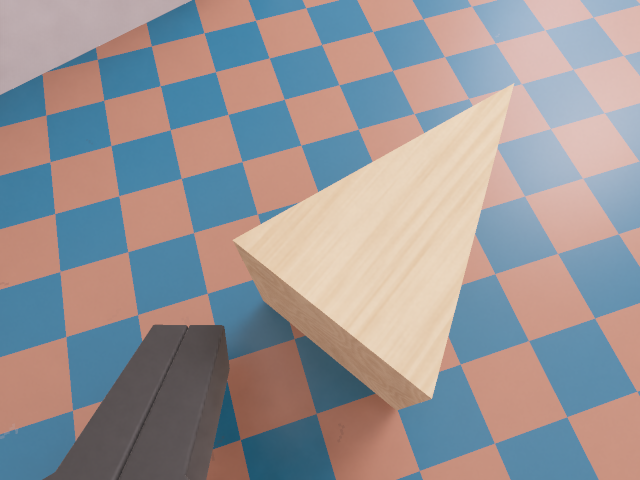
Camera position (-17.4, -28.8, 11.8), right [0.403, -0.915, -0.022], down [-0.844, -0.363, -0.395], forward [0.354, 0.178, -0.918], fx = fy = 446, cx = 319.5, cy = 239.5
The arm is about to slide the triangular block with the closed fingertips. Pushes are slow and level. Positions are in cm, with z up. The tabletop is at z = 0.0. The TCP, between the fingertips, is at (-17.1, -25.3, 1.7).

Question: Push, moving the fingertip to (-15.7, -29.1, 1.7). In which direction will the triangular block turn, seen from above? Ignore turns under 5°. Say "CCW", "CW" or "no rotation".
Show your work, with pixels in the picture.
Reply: The push goes from (192, 348) to (374, 362).
In the picture, it goes mostly right.
The center of mass is at (384, 263). Projected to the push's height, it's at (383, 269).
The push's line passes below the center of mass.
Pushing right, below the center of mass, turns it counterclockwise.
Answer: CCW
